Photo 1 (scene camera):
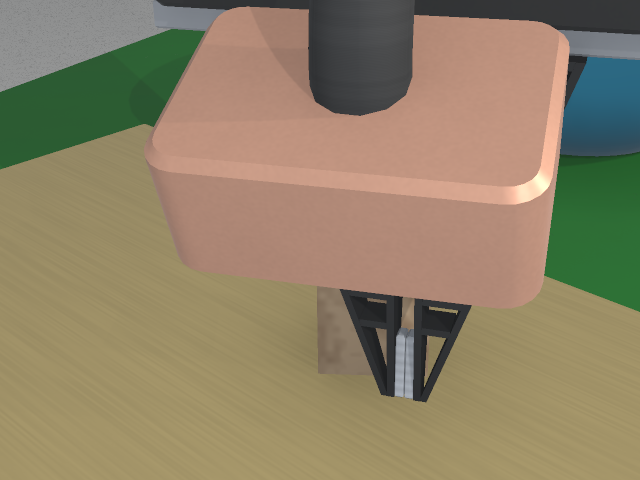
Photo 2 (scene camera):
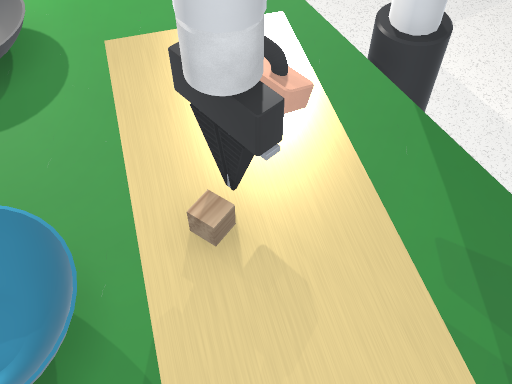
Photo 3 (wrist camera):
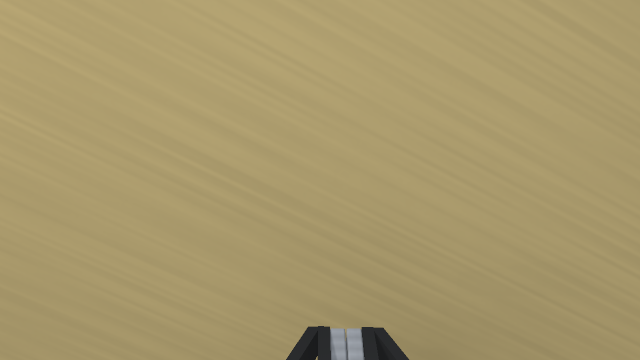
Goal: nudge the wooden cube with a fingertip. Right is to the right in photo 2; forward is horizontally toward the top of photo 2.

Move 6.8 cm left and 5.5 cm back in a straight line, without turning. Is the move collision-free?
No.
